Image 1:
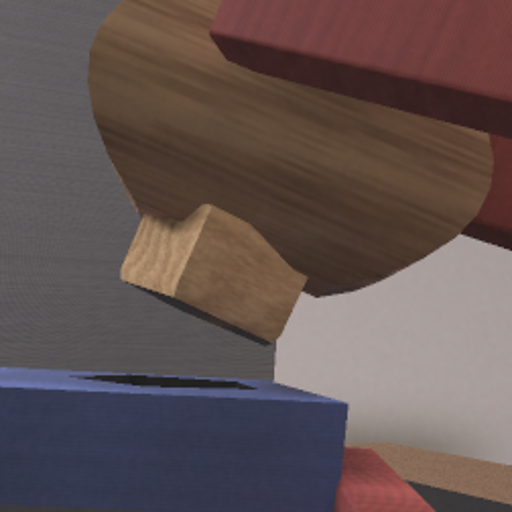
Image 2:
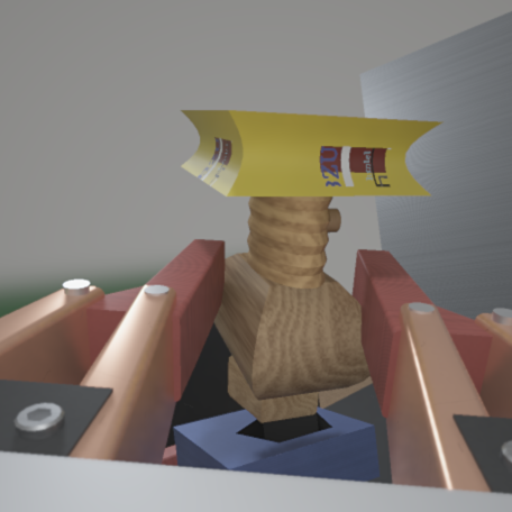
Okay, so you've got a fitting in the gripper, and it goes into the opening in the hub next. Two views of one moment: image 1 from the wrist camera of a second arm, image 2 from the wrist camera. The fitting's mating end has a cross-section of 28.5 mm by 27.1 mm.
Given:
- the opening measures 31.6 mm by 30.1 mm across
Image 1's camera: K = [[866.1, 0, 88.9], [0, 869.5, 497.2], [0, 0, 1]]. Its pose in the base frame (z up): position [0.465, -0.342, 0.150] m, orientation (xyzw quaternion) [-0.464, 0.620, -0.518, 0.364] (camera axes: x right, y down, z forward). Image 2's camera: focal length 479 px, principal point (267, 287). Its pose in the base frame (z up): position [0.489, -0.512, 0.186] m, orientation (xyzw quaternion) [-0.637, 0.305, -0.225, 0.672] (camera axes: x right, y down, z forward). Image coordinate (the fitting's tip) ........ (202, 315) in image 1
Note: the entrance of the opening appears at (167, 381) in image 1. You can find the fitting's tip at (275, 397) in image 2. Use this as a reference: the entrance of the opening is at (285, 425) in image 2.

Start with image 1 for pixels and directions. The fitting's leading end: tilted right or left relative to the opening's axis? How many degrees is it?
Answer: Left, 20.6°
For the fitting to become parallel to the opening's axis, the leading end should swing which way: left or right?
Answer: Right
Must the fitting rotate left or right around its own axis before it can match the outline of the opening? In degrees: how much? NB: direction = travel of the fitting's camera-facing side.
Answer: Right, 9.7°
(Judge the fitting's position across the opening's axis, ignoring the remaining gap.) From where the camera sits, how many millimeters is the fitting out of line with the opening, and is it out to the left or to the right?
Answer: 5.0 mm, to the right
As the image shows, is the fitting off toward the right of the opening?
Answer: Yes
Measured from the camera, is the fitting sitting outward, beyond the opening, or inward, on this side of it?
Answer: Inward
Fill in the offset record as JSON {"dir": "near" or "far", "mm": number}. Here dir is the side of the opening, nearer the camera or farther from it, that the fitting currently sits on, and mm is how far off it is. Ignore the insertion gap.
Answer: {"dir": "near", "mm": 4.1}
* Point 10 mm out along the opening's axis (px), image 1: (171, 320)
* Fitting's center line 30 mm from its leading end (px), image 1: (285, 131)
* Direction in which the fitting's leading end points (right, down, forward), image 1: [-0.40, 0.90, 0.18]
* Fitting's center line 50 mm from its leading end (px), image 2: (284, 244)
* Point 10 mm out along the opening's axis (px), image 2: (281, 395)
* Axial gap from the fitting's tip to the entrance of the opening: 10.9 mm
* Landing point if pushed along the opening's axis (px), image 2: (279, 431)
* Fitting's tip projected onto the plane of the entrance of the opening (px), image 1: (197, 384)
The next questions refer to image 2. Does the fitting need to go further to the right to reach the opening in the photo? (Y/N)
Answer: Y
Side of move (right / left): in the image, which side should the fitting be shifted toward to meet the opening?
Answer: Right
